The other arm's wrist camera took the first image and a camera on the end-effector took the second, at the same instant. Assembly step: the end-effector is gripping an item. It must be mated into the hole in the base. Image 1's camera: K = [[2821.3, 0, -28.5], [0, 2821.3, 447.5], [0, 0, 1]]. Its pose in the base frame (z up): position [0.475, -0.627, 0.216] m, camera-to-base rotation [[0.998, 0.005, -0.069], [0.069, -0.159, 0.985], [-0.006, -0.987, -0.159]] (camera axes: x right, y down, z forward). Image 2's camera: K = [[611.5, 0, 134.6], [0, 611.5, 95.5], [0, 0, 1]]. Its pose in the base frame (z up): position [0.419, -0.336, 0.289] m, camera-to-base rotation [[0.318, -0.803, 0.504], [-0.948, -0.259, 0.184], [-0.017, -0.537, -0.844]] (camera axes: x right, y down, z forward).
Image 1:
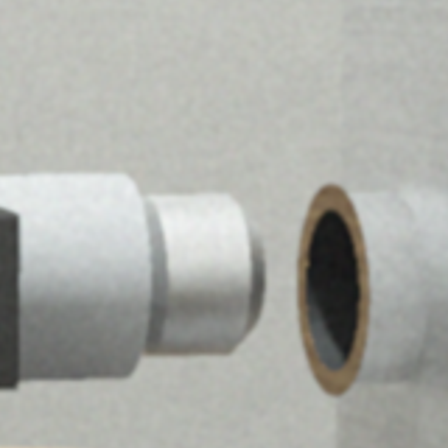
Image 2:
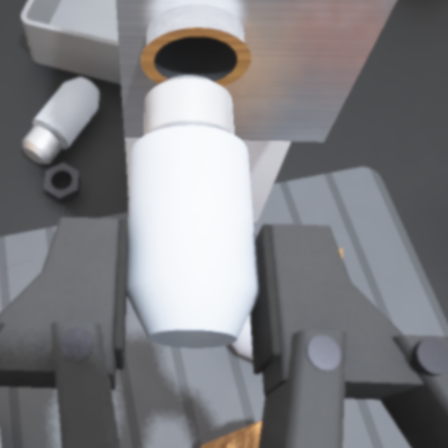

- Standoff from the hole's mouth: 8.9 mm
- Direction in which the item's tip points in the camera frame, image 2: [0.03, -0.84, 0.55]
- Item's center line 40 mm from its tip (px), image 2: (191, 297)
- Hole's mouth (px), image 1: (332, 290)
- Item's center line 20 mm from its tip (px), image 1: (67, 278)
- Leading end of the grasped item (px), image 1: (248, 274)
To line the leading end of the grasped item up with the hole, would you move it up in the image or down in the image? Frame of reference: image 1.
Down
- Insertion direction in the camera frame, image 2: [0.03, -0.84, 0.54]
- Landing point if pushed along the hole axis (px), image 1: (326, 272)
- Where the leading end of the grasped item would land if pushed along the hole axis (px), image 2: (187, 56)
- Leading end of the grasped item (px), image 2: (187, 92)
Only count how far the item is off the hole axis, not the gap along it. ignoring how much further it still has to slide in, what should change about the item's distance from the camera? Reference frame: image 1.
make it closer
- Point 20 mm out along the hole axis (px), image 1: (153, 295)
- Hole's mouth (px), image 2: (195, 61)
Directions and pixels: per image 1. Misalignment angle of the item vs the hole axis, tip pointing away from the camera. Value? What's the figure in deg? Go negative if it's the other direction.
0
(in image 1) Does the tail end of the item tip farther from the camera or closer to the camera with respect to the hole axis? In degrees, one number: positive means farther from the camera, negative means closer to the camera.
0
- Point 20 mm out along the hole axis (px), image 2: (197, 146)
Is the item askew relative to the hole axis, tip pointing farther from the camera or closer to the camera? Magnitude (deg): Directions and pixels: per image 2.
Farther, 1 degree
